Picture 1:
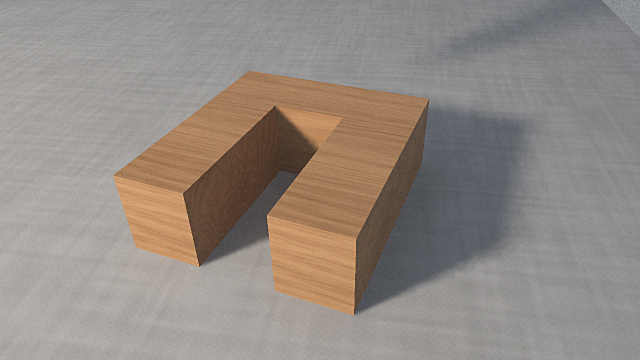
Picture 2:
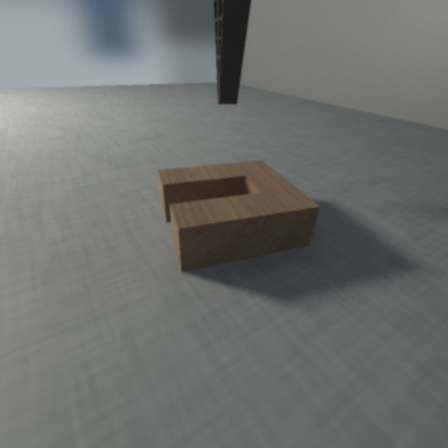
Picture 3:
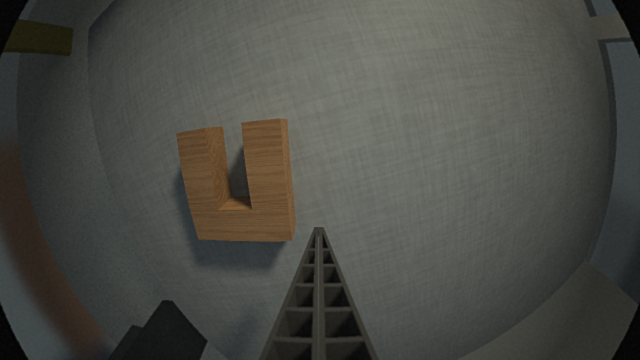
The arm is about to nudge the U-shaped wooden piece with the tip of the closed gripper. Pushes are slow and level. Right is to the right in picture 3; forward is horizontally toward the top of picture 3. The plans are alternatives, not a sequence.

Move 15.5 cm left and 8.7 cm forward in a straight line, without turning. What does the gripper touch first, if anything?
Nothing

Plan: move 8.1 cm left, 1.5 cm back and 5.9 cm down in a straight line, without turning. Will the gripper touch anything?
Yes.

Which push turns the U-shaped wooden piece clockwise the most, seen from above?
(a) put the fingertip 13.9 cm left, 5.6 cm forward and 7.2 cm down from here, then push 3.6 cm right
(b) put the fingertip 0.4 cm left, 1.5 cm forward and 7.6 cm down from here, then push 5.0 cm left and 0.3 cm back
(a)

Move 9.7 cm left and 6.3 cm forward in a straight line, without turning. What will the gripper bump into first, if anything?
Nothing

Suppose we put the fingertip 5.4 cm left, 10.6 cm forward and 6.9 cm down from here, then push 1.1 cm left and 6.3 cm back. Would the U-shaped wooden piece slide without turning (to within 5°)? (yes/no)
yes

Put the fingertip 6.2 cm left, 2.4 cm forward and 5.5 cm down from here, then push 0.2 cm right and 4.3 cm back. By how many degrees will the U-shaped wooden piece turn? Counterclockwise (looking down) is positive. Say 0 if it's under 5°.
-7

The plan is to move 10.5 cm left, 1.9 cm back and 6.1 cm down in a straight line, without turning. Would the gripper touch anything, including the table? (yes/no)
yes

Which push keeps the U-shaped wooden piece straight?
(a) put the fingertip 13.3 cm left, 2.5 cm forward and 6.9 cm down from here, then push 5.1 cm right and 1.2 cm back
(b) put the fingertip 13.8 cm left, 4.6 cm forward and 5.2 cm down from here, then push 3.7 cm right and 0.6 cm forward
(a)

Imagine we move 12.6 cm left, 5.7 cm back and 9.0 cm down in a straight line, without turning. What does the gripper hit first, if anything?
The U-shaped wooden piece

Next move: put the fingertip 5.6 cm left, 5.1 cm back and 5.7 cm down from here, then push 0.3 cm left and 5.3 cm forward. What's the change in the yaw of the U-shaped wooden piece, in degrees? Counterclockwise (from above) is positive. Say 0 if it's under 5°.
8
